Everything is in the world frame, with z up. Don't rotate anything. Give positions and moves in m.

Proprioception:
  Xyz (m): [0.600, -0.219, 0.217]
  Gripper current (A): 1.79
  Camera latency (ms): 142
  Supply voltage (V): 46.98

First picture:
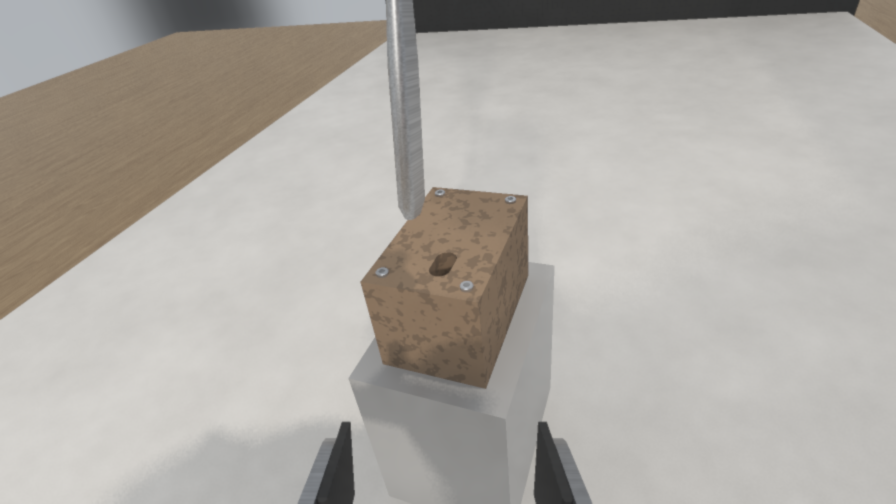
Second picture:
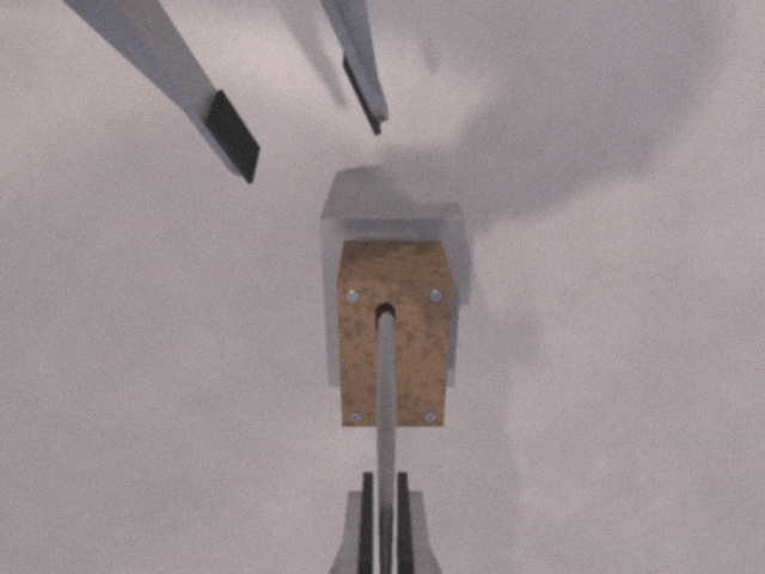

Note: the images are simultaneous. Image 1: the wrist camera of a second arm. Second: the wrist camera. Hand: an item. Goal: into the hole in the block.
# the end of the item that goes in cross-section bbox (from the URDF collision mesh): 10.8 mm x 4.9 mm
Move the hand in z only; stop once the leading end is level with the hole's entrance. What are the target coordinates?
[0.600, -0.219, 0.189]
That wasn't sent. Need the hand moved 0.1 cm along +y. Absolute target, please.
[0.600, -0.218, 0.217]
